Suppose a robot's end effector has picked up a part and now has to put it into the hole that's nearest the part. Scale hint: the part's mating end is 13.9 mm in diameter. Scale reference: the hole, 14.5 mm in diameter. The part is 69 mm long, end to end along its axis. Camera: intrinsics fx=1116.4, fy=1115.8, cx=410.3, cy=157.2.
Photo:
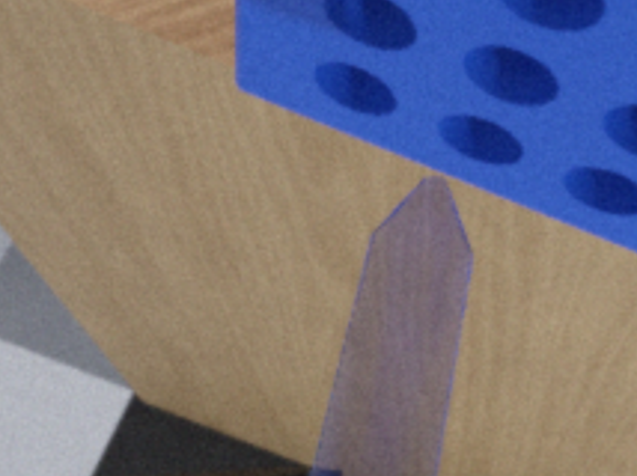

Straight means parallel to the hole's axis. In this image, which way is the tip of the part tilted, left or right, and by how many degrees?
Left, 8.0 degrees
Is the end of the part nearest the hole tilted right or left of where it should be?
left
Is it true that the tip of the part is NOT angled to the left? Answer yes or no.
no
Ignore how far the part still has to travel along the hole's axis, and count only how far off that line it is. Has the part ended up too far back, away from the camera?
Yes
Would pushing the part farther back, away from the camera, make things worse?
Yes
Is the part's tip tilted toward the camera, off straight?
No.
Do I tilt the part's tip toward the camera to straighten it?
Yes.
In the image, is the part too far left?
Yes
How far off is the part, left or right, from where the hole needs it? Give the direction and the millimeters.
4.2 mm left
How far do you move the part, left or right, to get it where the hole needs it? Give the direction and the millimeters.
4.2 mm right
